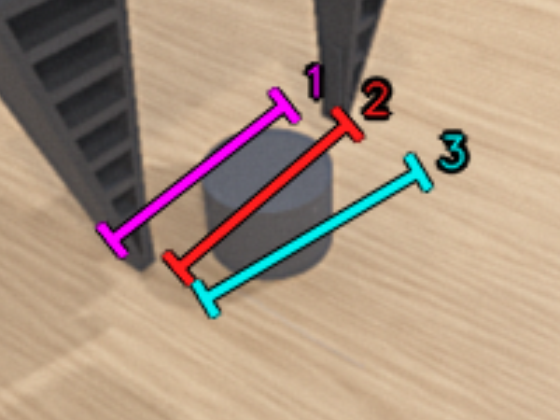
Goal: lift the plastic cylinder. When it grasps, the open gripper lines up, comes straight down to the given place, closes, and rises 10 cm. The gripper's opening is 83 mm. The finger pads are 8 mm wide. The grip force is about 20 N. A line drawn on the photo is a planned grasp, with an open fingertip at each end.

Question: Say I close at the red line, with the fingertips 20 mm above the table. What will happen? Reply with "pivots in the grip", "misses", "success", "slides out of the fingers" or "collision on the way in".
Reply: success
